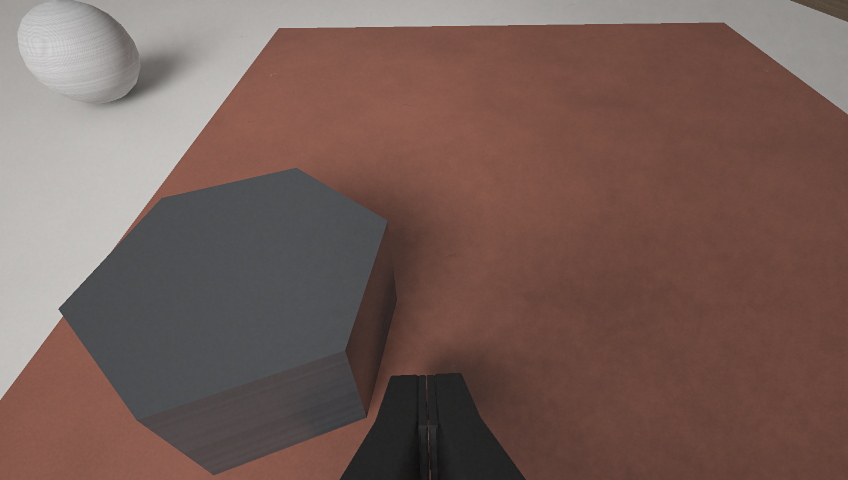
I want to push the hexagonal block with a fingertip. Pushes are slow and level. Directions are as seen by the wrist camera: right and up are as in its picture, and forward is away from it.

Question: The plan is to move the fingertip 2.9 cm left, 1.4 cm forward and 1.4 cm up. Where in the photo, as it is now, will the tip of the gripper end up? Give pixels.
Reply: (325, 342)

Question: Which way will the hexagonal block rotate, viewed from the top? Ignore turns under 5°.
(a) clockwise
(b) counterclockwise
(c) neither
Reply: c

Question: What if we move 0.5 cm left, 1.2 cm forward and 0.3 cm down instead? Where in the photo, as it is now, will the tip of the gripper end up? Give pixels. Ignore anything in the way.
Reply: (408, 404)
